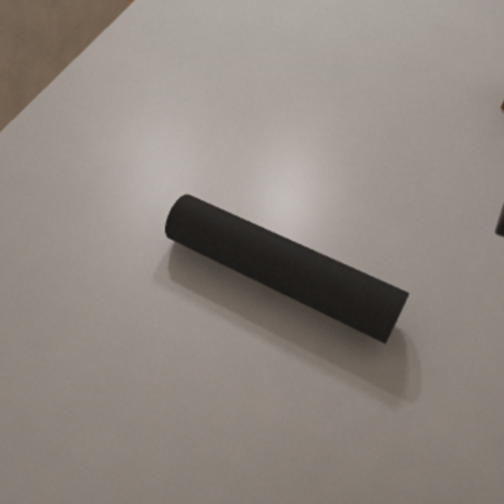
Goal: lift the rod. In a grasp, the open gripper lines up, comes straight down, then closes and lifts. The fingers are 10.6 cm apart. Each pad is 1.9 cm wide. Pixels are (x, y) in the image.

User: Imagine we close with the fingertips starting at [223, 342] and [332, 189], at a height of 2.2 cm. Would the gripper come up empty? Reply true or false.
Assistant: true
